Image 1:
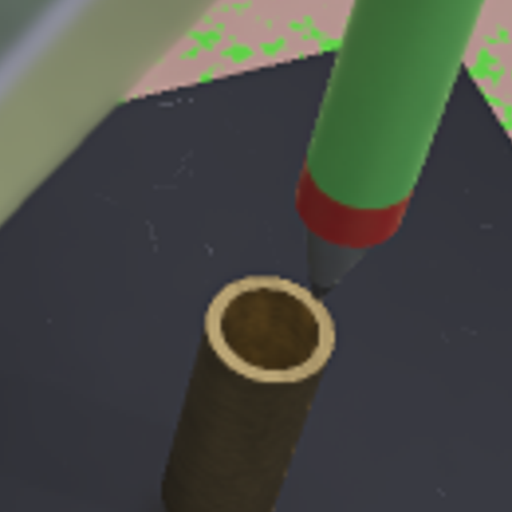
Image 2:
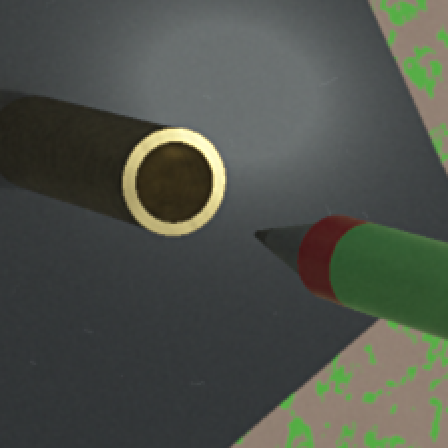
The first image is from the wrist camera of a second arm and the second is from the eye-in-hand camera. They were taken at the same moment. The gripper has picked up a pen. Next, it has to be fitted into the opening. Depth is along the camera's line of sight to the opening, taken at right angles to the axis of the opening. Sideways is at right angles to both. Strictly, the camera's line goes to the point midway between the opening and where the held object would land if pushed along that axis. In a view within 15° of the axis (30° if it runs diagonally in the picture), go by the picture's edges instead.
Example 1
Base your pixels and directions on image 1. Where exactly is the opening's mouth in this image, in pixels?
(270, 328)
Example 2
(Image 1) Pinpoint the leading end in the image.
(316, 296)
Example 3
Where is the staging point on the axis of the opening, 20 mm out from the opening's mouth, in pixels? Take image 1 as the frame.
(303, 223)
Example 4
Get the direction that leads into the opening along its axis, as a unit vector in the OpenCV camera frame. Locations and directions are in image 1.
[-0.03, 0.57, 0.82]
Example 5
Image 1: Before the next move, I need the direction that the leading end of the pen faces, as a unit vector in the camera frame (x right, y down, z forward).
[-0.03, 0.57, 0.82]
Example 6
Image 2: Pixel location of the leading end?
(257, 234)
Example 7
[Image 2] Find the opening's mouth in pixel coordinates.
(175, 182)
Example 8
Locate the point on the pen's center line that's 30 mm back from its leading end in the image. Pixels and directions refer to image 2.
(405, 278)
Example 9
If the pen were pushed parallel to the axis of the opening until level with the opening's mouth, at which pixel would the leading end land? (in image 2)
(197, 215)
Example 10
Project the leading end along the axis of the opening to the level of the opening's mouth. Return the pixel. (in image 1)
(292, 369)
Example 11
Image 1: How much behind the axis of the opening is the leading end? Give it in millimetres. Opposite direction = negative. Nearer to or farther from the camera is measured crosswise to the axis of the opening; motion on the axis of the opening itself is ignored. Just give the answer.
-4
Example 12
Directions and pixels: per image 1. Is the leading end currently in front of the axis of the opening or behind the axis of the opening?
in front
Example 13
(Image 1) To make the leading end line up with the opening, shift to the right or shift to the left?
left
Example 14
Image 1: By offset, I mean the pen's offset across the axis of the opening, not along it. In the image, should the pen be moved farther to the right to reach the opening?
No
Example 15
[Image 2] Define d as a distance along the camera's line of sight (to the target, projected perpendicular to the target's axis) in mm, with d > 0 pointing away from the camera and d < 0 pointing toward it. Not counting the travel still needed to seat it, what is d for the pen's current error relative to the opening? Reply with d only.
4
